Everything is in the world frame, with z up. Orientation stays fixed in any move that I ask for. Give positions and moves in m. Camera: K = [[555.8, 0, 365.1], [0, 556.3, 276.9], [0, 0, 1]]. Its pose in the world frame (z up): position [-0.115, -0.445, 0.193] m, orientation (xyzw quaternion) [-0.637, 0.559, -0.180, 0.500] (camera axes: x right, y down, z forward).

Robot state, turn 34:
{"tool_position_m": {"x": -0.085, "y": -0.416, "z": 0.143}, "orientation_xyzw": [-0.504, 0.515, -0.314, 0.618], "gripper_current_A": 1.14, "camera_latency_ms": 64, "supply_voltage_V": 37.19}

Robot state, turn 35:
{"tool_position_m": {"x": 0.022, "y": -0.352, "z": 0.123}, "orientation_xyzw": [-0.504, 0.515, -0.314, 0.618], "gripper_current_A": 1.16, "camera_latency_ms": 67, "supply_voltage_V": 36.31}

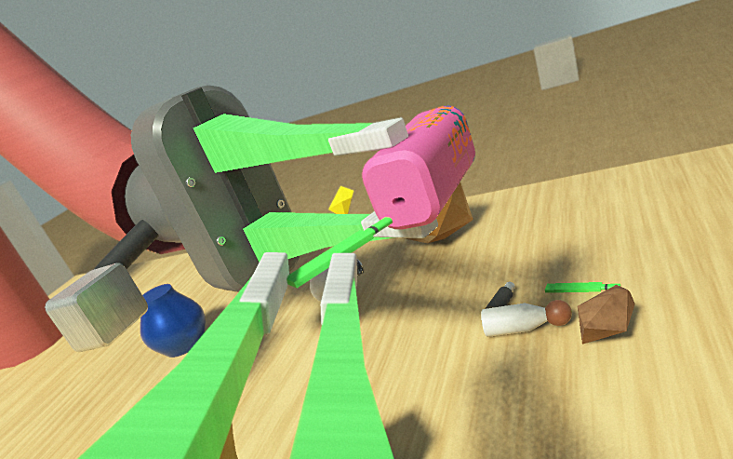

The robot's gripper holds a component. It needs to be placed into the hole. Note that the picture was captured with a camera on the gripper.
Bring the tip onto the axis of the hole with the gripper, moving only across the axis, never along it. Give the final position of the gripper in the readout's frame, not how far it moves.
{"x": 0.022, "y": -0.352, "z": 0.125}
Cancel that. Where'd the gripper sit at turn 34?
{"x": -0.085, "y": -0.416, "z": 0.143}
